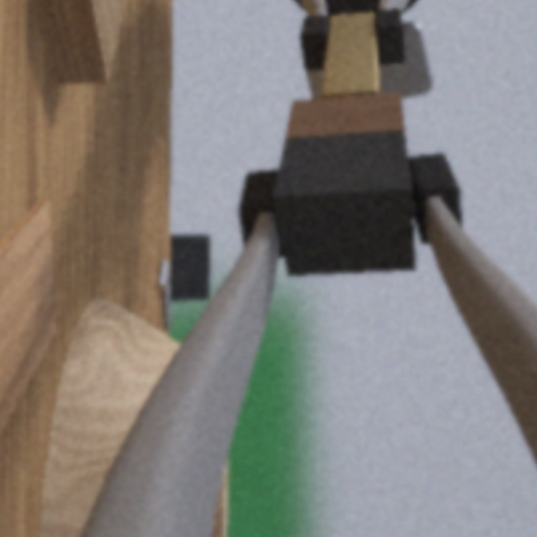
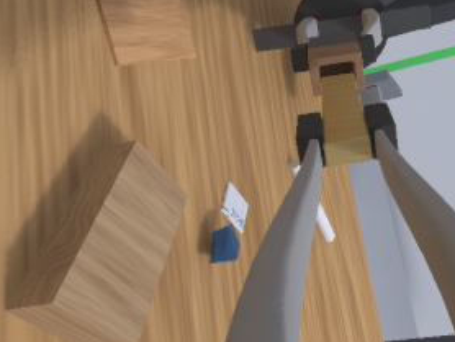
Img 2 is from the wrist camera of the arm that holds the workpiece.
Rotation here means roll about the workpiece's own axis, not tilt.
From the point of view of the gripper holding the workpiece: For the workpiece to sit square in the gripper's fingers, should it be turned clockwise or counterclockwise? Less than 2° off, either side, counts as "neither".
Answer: neither
